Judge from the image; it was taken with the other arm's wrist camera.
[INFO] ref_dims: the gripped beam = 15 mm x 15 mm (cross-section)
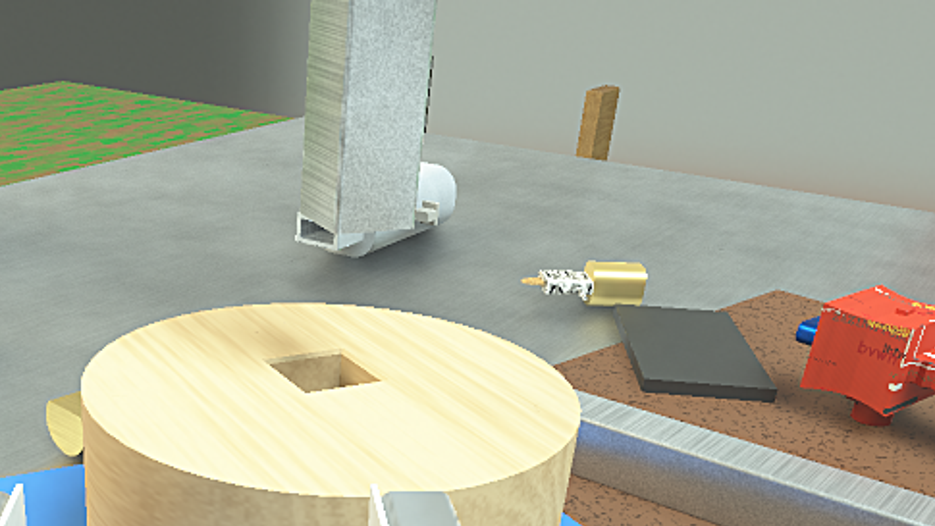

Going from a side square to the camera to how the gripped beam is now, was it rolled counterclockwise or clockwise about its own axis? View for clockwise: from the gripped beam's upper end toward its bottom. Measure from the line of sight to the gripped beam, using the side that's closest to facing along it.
Counterclockwise
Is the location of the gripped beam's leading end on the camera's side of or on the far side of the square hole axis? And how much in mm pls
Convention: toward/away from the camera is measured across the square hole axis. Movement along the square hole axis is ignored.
1.1 mm to the camera's side
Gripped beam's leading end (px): [356, 220]
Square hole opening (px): [325, 369]
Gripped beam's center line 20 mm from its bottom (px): [365, 94]
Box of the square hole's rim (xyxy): [267, 349, 384, 391]
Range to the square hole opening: 21.3 cm
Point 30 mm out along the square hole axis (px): [336, 202]
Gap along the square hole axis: 27.6 mm
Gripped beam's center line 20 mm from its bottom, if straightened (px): [365, 94]
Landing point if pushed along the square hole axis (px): [344, 373]
